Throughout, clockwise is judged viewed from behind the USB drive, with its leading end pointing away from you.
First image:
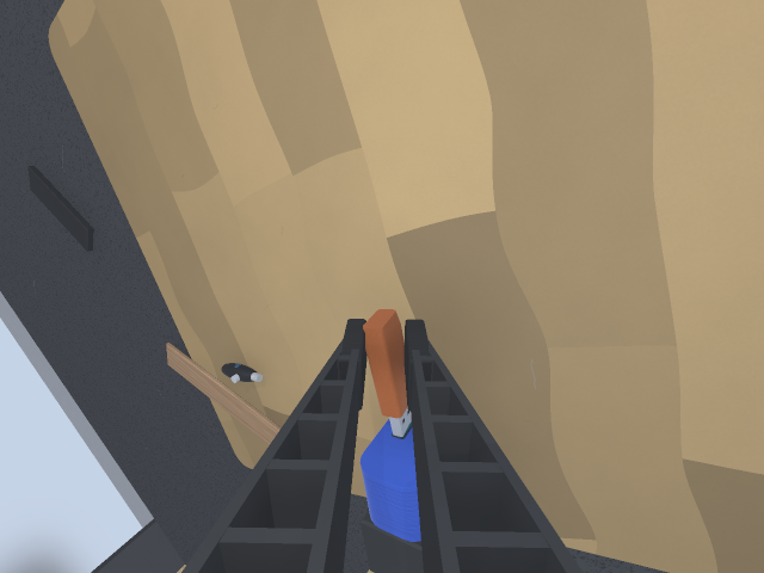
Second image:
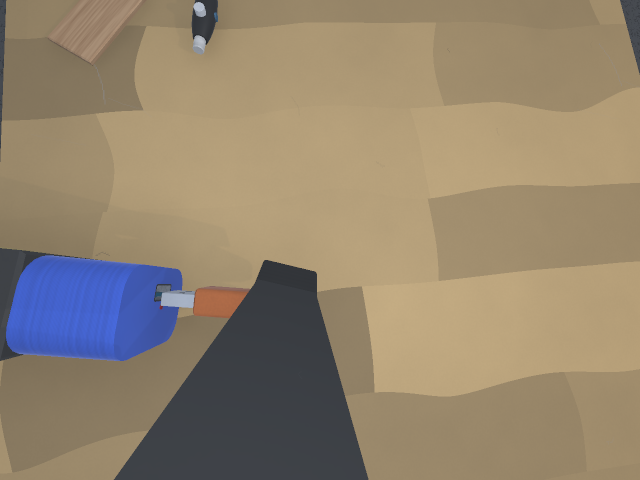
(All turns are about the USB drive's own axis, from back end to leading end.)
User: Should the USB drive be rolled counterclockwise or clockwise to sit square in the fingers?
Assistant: Counterclockwise
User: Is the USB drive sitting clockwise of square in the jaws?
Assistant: Yes
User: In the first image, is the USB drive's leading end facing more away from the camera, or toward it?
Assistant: Away
